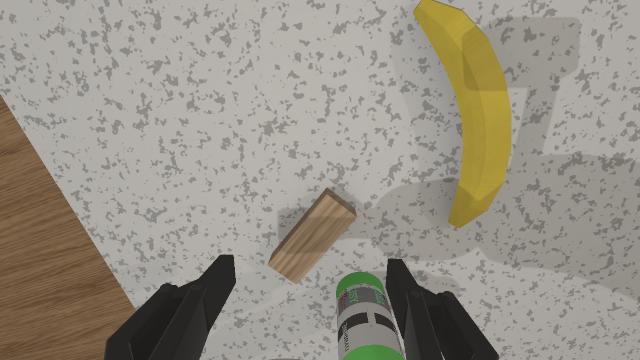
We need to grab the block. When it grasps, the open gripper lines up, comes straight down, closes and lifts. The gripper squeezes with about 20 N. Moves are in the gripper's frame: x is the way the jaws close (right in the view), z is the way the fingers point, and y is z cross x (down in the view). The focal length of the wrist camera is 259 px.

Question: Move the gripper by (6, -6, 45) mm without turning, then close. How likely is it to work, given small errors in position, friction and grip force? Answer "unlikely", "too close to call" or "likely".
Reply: likely

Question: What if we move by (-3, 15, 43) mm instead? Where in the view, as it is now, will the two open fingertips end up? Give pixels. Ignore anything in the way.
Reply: (251, 253) and (369, 255)

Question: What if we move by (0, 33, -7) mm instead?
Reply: (235, 322) and (384, 327)
